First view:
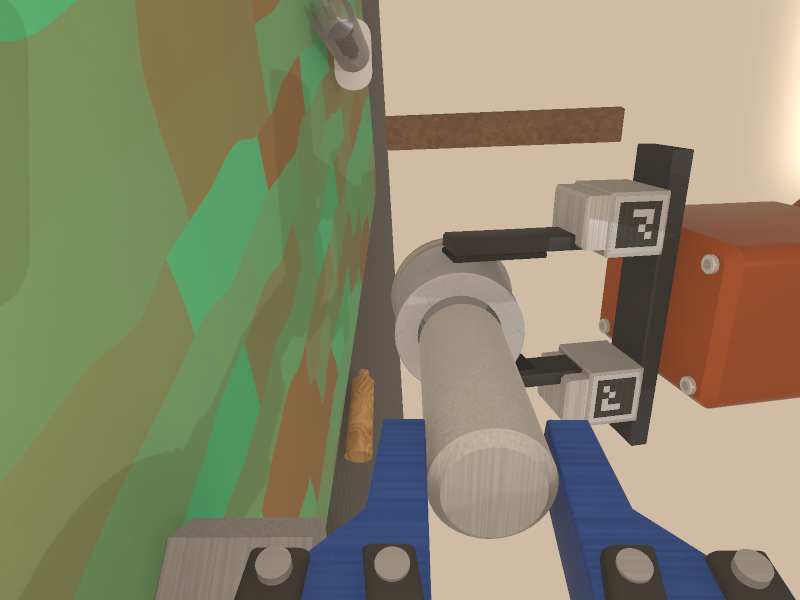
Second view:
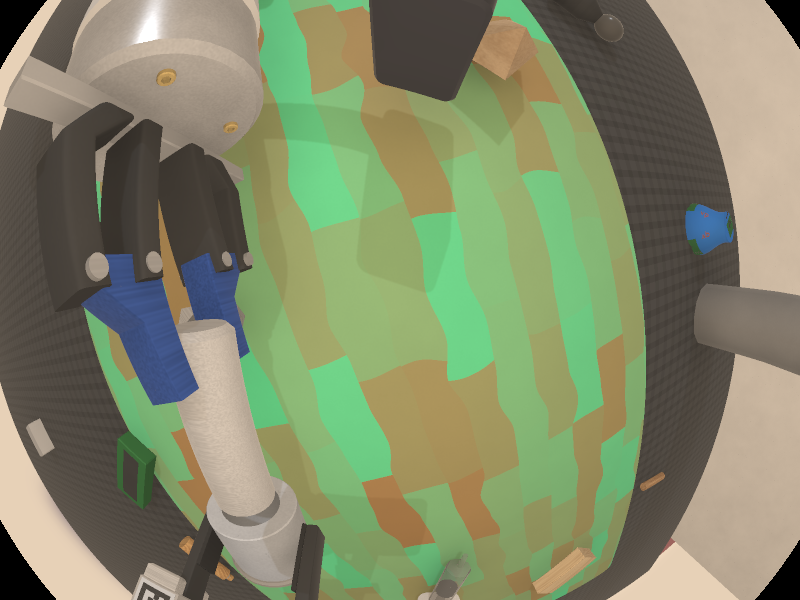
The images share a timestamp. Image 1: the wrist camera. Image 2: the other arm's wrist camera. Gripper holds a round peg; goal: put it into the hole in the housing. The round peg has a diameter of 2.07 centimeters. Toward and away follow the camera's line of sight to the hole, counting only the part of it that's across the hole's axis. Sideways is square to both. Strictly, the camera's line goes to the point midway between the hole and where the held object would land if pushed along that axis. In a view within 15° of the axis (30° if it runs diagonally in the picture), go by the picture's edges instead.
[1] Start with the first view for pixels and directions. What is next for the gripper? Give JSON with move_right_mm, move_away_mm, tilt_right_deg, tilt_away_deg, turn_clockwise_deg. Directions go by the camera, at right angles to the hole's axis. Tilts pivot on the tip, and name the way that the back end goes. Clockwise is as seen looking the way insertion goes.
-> {"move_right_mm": 0.0, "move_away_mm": -0.2, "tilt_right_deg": 0, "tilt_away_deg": 0, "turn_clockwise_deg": 0}
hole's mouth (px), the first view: (459, 335)
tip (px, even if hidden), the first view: (461, 340)
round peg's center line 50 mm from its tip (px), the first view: (487, 462)
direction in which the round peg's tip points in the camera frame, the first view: [0.01, -0.33, 0.94]
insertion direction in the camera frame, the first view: [0.00, -0.33, 0.94]
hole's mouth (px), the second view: (250, 503)
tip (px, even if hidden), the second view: (247, 498)
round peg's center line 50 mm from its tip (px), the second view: (201, 356)
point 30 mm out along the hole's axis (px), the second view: (221, 431)
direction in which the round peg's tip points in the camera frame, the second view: [0.03, 0.99, 0.12]
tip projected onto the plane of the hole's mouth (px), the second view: (249, 503)
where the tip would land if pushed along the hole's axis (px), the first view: (460, 336)
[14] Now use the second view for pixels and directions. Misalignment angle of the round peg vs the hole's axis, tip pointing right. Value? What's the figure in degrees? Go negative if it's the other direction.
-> -0.1
